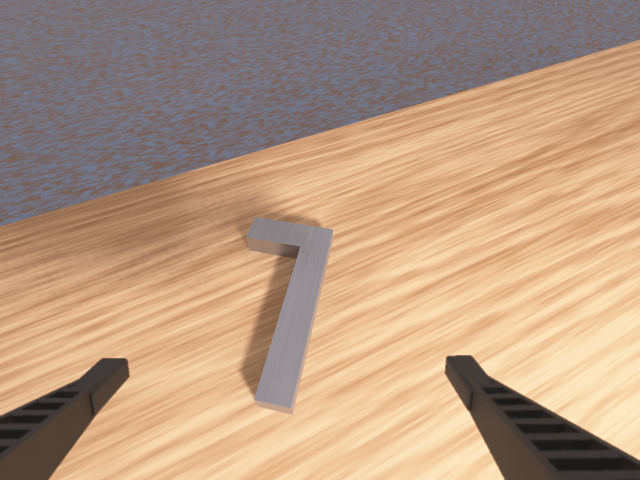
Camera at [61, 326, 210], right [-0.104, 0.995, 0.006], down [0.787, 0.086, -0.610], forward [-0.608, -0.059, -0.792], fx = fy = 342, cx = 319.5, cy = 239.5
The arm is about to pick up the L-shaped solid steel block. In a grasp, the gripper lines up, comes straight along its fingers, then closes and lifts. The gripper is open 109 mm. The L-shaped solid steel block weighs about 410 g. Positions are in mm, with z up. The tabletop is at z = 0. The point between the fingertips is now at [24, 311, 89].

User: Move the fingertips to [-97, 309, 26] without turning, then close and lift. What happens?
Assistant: The fingers miss it, and close on air.

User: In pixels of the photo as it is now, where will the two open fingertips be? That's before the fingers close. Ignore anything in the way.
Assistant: [240, 221] and [394, 221]

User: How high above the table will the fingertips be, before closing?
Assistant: 26 mm

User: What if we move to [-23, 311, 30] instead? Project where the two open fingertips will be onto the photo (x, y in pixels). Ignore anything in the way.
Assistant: [212, 316] and [404, 315]

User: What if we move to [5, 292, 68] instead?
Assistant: [127, 332] and [379, 330]

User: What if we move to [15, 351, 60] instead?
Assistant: [259, 378] and [516, 375]

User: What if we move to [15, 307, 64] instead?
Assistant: [154, 363] and [412, 361]
